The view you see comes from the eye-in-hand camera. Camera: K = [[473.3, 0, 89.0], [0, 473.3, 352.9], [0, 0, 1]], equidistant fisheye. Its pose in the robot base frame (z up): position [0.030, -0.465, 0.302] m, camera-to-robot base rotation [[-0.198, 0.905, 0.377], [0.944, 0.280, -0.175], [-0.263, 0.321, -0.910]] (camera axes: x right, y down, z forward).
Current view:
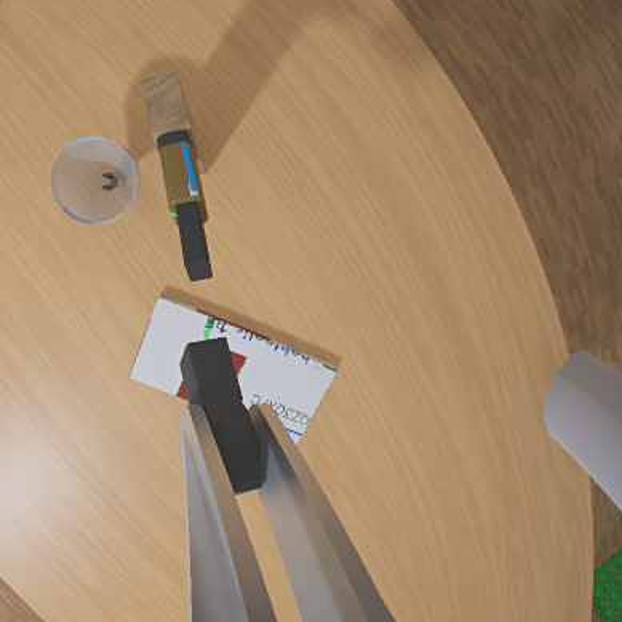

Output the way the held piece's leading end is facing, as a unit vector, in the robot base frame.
[-0.66, -0.47, -0.59]
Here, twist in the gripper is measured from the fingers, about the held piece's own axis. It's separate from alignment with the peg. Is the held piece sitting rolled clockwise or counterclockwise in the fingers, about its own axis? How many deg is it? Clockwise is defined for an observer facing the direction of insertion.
3° counterclockwise
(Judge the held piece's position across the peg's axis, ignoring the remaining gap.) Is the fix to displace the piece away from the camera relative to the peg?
No
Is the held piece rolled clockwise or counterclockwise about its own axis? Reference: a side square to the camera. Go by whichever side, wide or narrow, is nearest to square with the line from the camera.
clockwise
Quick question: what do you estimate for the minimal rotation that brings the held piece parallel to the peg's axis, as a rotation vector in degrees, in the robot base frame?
[4, 2, -6]
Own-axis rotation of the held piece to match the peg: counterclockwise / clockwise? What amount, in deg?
18° counterclockwise
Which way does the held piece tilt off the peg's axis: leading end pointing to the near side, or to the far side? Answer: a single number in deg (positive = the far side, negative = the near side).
1
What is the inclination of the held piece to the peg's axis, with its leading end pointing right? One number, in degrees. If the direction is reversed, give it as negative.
-7
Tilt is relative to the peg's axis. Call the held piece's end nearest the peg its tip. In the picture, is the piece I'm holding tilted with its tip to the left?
Yes
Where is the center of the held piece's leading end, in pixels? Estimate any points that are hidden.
(201, 350)
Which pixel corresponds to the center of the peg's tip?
(198, 271)
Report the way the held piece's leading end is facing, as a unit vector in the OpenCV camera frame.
[-0.16, -0.91, 0.37]
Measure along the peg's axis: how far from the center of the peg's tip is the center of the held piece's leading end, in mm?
25 mm
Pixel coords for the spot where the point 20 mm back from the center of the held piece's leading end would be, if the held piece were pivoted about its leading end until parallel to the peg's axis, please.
(208, 416)
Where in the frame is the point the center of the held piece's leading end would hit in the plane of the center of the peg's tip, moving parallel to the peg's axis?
(191, 278)
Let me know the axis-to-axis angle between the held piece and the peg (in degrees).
7
